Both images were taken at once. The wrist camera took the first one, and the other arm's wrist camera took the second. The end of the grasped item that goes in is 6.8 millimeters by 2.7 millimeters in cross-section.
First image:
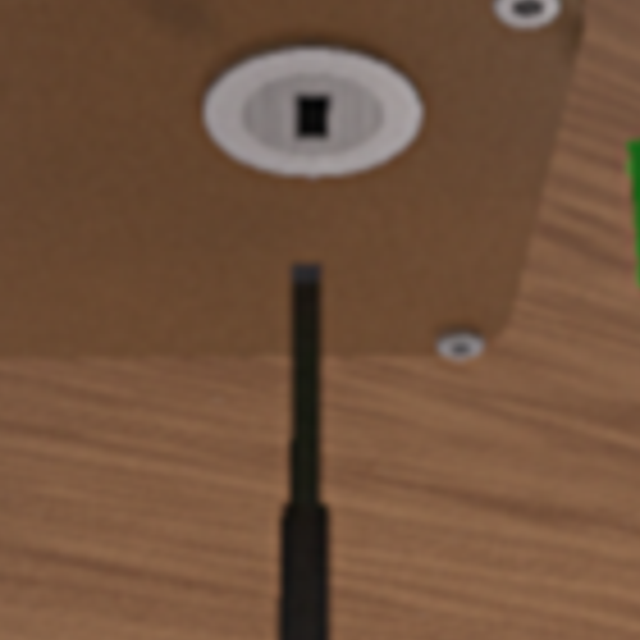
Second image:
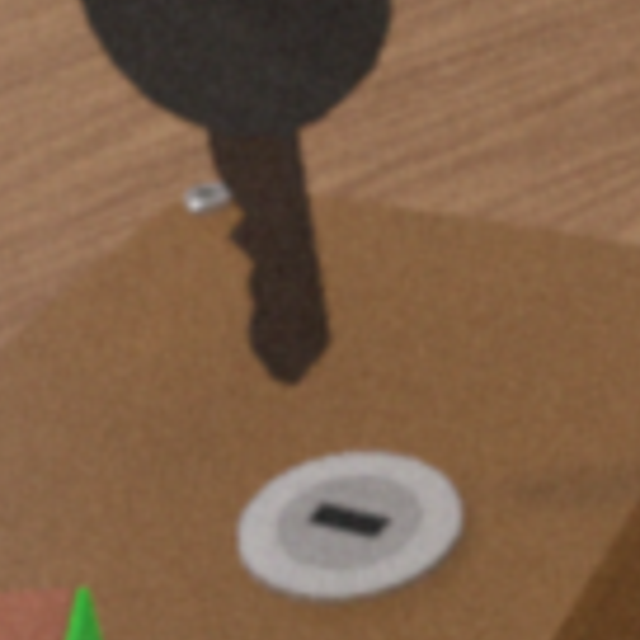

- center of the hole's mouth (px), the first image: [312, 116]
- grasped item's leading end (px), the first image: [307, 269]
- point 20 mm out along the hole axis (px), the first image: [312, 312]
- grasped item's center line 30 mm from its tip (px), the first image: [306, 603]
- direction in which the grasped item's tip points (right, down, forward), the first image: [0.00, -0.95, 0.32]
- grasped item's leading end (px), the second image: [293, 375]
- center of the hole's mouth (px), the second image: [348, 520]
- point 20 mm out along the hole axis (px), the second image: [315, 323]
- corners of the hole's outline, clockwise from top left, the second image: [321, 501], [393, 518], [376, 540], [303, 523]
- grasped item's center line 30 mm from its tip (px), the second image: [235, 36]
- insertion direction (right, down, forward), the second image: [0.06, 0.73, 0.68]
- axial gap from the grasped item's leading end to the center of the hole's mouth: 14.0 mm
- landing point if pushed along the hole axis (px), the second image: [318, 510]
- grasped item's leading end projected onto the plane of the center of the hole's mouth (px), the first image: [308, 137]

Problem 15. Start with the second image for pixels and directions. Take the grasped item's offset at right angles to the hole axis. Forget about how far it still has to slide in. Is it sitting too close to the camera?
No

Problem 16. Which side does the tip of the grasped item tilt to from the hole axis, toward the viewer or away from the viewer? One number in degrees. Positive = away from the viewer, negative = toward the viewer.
0.0
